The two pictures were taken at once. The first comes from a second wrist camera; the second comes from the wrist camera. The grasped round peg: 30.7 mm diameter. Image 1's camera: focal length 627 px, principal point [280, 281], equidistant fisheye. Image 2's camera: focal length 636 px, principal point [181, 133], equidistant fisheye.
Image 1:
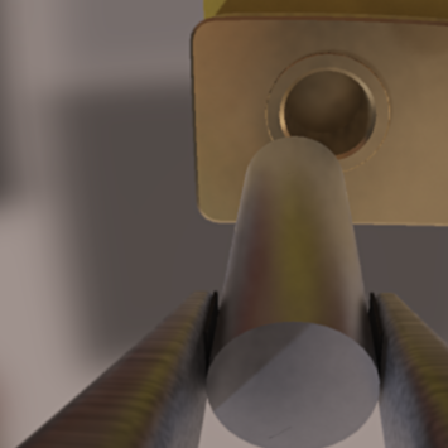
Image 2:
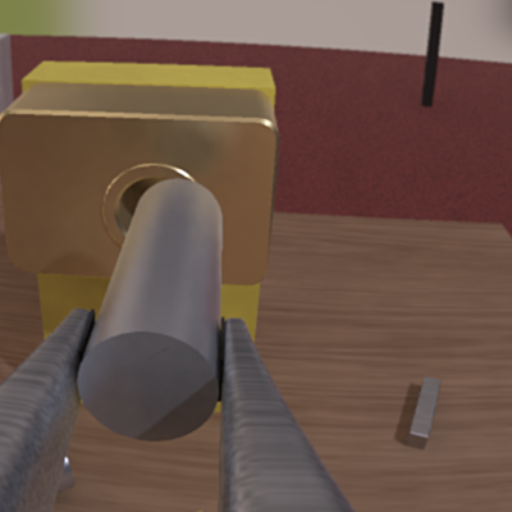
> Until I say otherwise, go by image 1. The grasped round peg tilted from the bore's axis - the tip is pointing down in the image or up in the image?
up
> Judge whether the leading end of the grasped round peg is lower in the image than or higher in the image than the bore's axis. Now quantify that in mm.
15.2 mm lower
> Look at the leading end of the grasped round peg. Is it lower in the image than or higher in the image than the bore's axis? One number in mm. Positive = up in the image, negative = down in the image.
-15.2
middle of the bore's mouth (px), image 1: [328, 114]
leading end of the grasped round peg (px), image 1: [294, 183]
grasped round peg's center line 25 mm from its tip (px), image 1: [294, 218]
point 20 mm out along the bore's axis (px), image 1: [331, 126]
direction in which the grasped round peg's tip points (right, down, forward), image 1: [0.02, -0.52, 0.86]
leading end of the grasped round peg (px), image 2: [178, 219]
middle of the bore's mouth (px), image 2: [155, 213]
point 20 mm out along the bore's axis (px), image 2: [149, 237]
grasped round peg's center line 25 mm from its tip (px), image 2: [173, 250]
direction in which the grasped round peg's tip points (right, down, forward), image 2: [0.06, -0.26, 0.96]
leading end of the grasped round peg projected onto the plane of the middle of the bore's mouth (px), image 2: [184, 181]
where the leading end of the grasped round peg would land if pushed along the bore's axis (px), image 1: [294, 155]
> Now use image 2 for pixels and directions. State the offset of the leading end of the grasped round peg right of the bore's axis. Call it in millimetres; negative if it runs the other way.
9.1
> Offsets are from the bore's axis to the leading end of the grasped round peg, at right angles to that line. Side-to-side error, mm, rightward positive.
9.1 mm
